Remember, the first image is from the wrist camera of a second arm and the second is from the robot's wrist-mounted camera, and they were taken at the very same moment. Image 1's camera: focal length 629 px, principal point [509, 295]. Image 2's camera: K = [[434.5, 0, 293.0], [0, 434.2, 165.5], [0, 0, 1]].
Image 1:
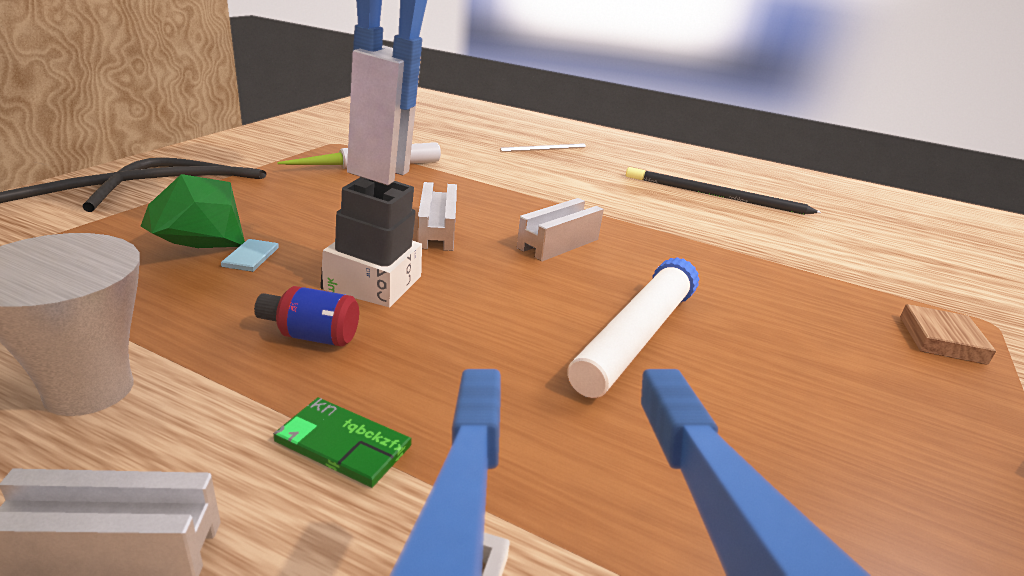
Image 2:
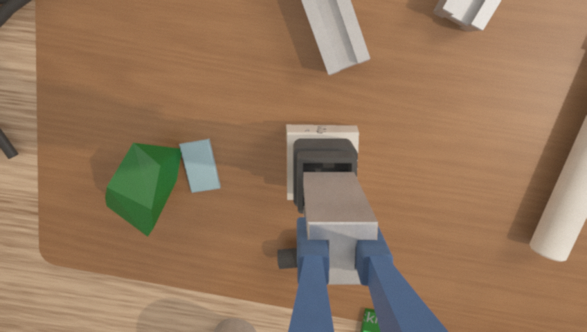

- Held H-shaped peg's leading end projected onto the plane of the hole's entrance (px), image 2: [326, 189]
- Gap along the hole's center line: 8.2 mm
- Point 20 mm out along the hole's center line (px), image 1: [382, 147]
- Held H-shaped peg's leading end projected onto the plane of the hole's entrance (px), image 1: [377, 188]
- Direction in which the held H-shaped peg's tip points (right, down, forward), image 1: [-0.18, 0.84, 0.52]
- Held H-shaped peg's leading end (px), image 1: [378, 172]
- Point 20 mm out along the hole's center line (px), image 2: [330, 201]
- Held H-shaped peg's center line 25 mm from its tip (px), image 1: [382, 120]
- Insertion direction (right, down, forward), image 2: [0.00, -0.27, 0.96]
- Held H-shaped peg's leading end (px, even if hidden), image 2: [328, 195]

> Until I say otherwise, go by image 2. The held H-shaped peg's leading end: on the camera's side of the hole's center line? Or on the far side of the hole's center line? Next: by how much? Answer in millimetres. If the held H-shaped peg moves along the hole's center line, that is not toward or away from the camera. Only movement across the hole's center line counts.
Far side, 1.5 mm
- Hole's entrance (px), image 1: [379, 188]
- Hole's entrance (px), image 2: [327, 186]
